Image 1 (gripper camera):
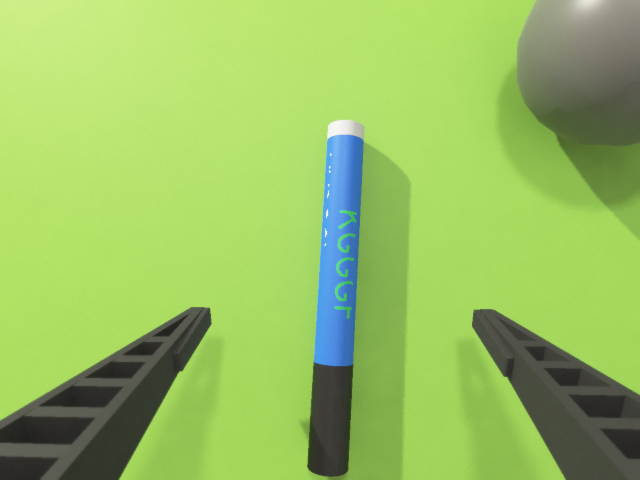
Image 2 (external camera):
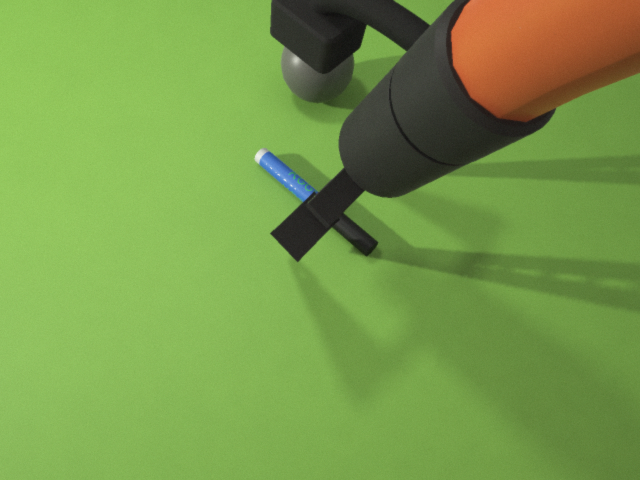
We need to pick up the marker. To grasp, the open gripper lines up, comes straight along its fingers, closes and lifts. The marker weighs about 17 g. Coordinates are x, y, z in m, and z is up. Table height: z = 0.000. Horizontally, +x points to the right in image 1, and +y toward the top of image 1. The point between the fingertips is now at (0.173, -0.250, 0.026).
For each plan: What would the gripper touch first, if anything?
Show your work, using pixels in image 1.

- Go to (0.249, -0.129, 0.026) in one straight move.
Path of the gripper's tip: (339, 316) to (529, 9)
Height above the table: 0.026 m to 0.026 m
After 0.075 m, a finger hits the ball at (592, 140).
Answer: The ball
